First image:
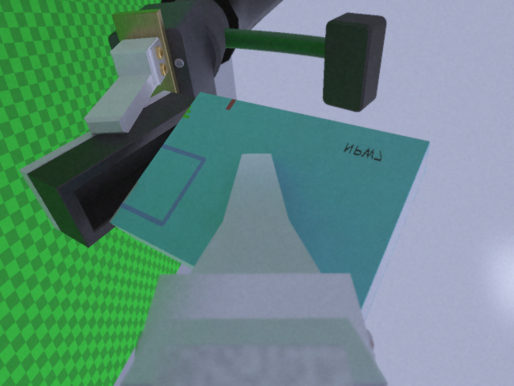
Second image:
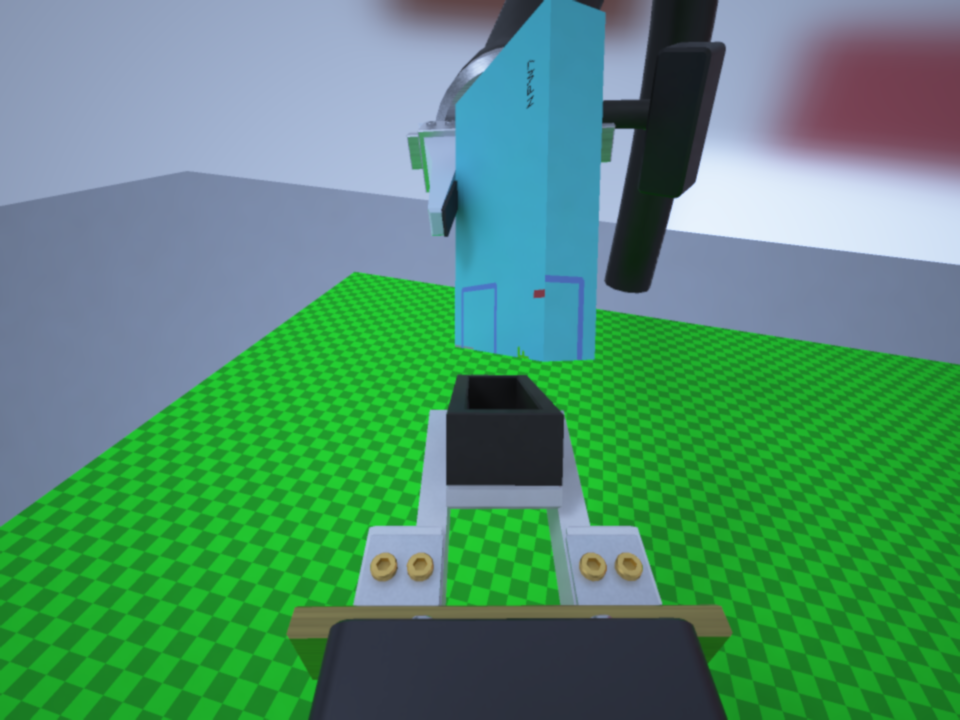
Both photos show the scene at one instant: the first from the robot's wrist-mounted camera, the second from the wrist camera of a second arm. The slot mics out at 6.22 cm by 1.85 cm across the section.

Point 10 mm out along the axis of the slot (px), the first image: x=167, y=173
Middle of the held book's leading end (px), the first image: x=168, y=164
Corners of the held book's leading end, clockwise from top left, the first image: x=200, y=91, x=215, y=118, x=135, y=239, x=109, y=221
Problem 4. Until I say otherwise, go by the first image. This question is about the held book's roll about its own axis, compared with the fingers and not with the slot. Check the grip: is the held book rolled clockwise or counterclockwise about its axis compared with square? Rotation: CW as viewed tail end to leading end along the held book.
Counterclockwise
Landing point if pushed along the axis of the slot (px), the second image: x=512, y=389
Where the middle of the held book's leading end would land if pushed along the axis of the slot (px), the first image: x=147, y=156
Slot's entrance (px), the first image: x=150, y=166
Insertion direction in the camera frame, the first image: [-0.83, -0.29, 0.47]
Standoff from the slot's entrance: 11.9 mm
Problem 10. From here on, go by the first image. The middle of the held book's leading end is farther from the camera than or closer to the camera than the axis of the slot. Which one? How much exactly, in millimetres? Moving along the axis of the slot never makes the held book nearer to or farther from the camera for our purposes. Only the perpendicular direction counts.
3.4 mm closer
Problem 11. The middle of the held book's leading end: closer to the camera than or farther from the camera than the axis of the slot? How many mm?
3.4 mm closer
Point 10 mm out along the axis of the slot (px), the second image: x=497, y=357
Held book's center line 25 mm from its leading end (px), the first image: x=219, y=182
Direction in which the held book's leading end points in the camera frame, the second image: [-0.01, 1.00, 0.09]
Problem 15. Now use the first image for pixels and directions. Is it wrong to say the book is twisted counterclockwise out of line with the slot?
No
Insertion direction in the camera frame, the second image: [-0.01, 1.00, 0.09]
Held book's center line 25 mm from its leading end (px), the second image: x=514, y=271
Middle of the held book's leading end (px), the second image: x=513, y=351
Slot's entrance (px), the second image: x=497, y=389
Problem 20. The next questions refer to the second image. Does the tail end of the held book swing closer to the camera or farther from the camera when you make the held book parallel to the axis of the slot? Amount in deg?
0 degrees
